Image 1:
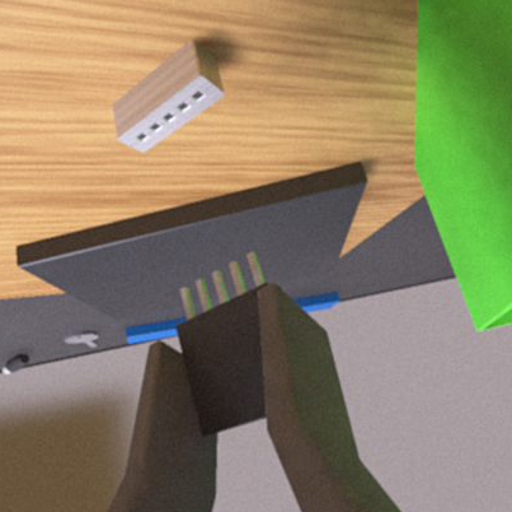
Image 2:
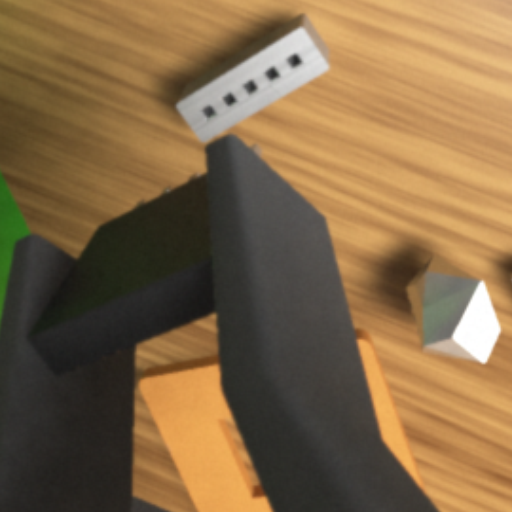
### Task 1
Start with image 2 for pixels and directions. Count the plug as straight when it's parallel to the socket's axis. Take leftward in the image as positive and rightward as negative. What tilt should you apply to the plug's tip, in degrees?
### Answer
3.3°

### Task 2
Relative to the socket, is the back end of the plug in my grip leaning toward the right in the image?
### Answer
No

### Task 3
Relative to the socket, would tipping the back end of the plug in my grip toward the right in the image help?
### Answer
Yes

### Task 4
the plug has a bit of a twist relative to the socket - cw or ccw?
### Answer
cw

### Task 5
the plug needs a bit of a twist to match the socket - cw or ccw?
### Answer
ccw

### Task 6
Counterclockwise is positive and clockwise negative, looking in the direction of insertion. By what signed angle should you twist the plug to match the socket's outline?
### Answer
+1.6°

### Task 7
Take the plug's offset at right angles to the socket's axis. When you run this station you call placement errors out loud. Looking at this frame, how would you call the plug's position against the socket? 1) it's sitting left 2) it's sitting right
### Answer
1

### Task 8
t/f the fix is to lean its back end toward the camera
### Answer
true
